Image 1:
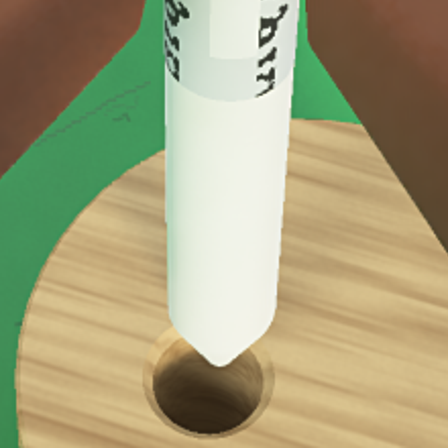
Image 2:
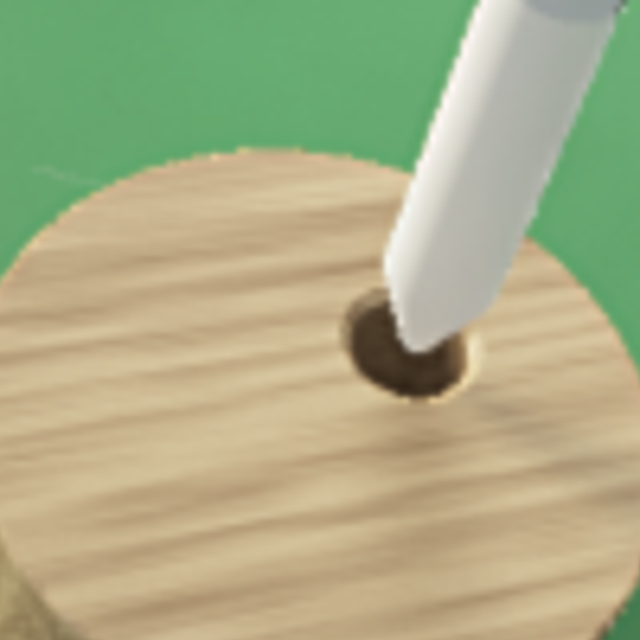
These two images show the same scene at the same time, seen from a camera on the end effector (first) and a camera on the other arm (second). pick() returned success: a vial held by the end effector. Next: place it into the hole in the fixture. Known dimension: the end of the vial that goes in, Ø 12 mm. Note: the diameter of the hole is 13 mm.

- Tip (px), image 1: (219, 354)
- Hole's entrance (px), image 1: (208, 375)
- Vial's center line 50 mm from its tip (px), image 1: (229, 67)
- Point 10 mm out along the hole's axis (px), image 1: (213, 327)
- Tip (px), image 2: (415, 341)
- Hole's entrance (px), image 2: (411, 342)
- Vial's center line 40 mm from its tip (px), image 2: (522, 73)
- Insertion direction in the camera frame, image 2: [-0.28, 0.61, 0.74]
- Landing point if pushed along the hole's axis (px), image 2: (410, 355)
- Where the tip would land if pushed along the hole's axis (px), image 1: (218, 365)
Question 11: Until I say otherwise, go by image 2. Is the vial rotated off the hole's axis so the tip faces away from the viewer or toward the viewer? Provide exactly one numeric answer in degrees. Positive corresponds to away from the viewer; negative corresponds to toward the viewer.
-2
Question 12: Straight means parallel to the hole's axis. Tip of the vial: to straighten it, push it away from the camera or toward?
Away
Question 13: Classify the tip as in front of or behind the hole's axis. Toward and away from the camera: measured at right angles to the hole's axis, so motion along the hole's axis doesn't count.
In front
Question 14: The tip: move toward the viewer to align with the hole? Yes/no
No
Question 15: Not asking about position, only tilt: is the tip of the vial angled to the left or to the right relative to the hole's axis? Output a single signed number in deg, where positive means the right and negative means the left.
-1
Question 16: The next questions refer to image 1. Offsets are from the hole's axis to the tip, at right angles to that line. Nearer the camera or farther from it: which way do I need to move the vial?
Nearer the camera.
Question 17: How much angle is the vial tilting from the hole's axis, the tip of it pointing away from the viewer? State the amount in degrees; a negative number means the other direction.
1
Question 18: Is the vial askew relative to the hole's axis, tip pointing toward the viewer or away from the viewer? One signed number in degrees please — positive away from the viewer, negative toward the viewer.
1
